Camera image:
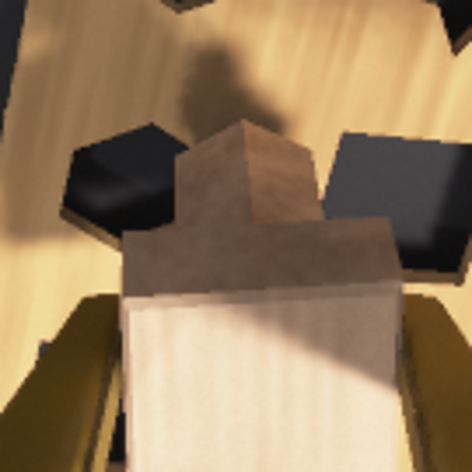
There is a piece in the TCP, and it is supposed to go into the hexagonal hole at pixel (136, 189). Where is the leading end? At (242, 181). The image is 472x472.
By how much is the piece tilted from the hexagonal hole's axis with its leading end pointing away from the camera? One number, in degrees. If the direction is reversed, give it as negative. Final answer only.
+3

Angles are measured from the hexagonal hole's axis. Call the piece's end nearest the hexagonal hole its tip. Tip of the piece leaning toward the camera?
No

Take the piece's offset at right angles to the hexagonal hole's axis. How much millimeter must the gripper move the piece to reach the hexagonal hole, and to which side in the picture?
16.8 mm to the left

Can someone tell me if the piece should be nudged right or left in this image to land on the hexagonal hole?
It should be nudged left.

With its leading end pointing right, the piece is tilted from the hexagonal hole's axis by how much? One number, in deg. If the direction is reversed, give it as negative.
+3

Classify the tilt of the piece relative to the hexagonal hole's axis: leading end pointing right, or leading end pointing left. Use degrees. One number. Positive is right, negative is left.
+3
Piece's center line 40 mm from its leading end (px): (263, 399)
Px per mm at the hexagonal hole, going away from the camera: 5.0
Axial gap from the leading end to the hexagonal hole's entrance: 5.8 mm
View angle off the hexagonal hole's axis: 42 degrees
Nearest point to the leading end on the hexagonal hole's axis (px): (138, 216)

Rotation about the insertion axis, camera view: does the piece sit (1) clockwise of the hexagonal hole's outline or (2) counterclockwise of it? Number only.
2
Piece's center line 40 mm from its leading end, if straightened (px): (282, 409)

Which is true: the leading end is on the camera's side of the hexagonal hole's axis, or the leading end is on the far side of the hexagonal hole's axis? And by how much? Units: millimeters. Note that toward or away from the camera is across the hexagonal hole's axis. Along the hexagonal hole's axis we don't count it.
Camera's side, 3.5 mm

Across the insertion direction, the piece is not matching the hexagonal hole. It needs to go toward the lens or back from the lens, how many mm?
Back from the lens, 3.5 mm.
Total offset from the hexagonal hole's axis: 17.1 mm
